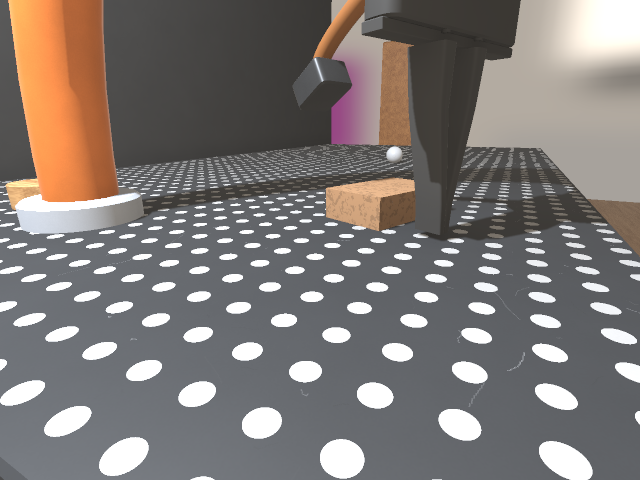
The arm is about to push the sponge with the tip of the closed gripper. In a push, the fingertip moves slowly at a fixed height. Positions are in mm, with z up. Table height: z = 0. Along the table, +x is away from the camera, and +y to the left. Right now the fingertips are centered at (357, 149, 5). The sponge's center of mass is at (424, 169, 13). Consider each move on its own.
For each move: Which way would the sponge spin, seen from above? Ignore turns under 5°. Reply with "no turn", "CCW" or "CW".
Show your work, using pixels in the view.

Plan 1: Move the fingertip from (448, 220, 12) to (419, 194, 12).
Center of mass: (386, 200)
Path: (328, 196) to (359, 202)
Looking along the push, its line passes 22 mm right of the center of mass.
Pushing on the right turns it counterclockwise.
Answer: CCW

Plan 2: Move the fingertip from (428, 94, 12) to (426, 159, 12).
Center of mass: (386, 200)
Path: (470, 199) to (397, 200)
Looking along the push, its line passes 1 mm right of the center of mass.
The fingertip meets that side 51° from head-on, so it slides along it, and the force ends up right of the center of mass.
That turns it counterclockwise.
Answer: CCW

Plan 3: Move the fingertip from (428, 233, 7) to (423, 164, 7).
Center of mass: (386, 200)
Path: (313, 205) to (392, 206)
The line of the push goes through the center of mass.
The fingertip meets that side 44° from head-on, so it slides along it, and the force ends up right of the center of mass.
That turns it counterclockwise.
Answer: CCW
